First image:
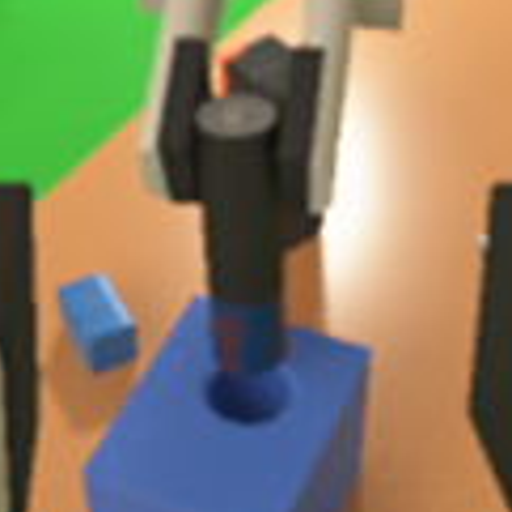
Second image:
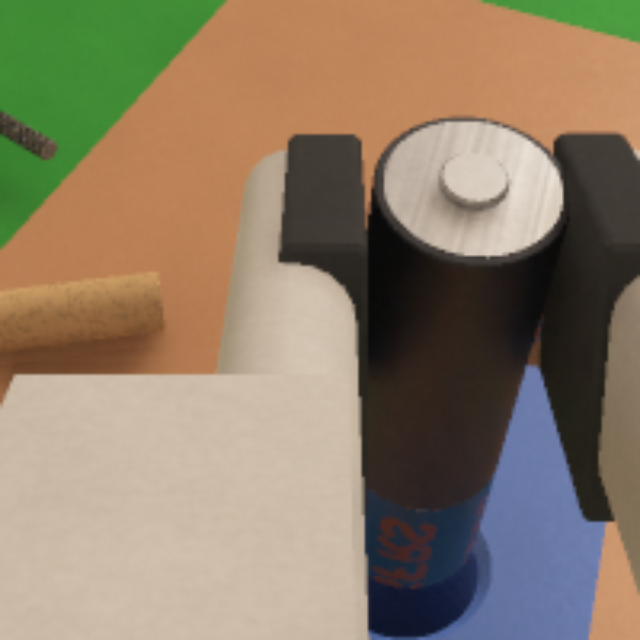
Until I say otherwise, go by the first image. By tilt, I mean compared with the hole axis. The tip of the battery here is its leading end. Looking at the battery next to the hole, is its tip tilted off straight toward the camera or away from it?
Its tip is tilted off toward the camera.

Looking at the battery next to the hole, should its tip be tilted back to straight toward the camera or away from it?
Its tip should be tilted back away from the camera.

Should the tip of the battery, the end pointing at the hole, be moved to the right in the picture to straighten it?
No

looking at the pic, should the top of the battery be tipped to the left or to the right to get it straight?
right

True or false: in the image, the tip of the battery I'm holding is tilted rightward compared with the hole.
True

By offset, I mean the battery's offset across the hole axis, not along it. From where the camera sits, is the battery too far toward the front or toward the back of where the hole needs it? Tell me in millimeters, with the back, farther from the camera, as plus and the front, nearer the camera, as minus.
+1.3 mm

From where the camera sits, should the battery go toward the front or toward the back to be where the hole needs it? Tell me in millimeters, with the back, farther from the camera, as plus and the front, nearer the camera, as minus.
-1.3 mm
